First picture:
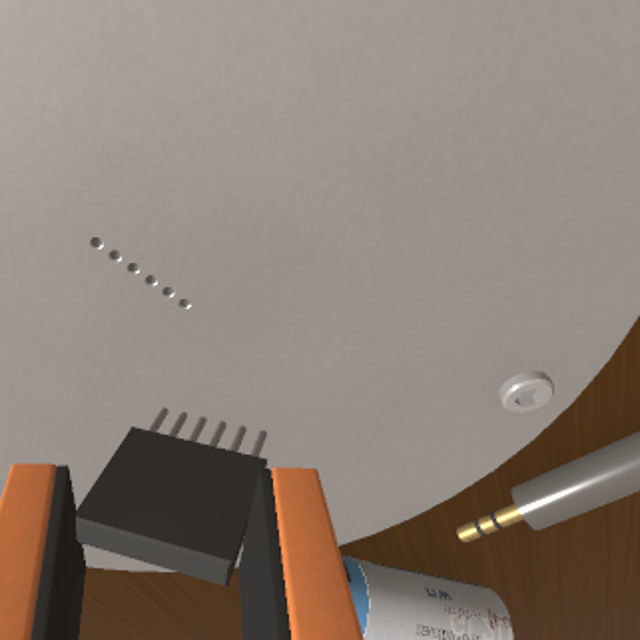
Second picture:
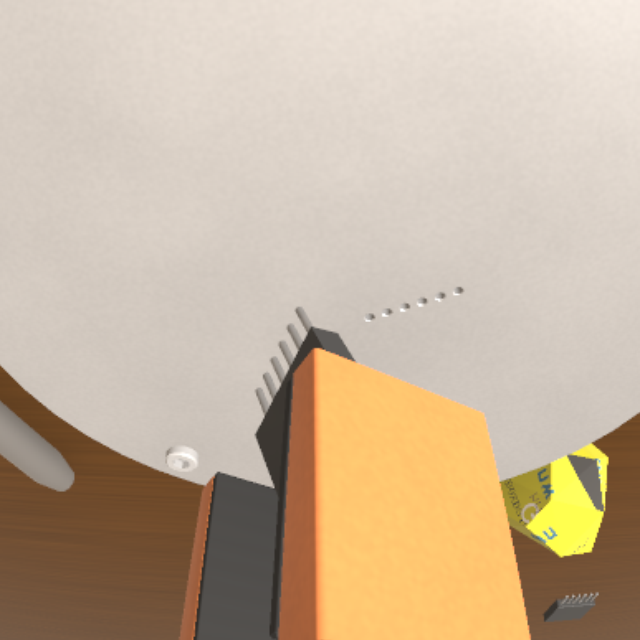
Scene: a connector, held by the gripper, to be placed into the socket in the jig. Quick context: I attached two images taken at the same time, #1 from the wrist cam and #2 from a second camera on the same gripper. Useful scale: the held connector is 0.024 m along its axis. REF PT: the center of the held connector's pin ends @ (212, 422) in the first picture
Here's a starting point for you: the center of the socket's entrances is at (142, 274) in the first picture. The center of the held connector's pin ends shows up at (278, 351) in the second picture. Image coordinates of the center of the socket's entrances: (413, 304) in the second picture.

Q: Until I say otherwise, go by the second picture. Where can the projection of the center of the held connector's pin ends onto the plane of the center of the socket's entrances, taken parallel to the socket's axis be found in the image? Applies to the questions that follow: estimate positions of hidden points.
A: (281, 307)
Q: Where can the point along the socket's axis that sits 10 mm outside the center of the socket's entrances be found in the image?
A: (421, 357)
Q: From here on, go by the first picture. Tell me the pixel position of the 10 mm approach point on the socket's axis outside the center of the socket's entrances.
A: (136, 331)
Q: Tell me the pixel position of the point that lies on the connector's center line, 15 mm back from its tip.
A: (176, 496)
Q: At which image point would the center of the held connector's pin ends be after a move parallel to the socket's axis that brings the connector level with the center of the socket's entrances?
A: (212, 375)
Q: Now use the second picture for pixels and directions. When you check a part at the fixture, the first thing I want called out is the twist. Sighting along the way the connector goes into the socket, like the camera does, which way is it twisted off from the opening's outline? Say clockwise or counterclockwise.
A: counterclockwise
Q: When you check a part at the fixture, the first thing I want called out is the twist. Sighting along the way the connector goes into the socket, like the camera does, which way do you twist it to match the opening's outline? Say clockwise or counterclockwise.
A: clockwise
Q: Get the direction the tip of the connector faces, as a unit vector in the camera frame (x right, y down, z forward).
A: [-0.32, -0.63, 0.71]
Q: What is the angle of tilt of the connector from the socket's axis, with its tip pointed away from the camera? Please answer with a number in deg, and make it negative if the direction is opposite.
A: +8
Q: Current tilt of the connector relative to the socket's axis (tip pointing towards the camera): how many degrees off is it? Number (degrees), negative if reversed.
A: -8
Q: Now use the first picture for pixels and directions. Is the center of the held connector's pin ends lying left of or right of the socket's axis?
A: right
